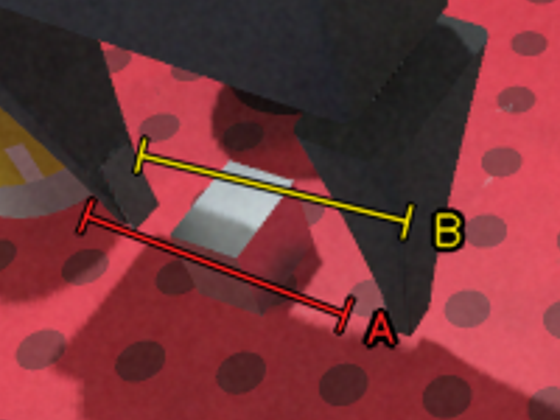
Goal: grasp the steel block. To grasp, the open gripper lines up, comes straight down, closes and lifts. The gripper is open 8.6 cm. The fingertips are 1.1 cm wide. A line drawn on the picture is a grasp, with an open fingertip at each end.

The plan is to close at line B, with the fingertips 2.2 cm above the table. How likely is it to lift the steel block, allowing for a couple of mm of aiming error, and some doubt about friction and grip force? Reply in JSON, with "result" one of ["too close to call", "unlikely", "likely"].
{"result": "likely"}
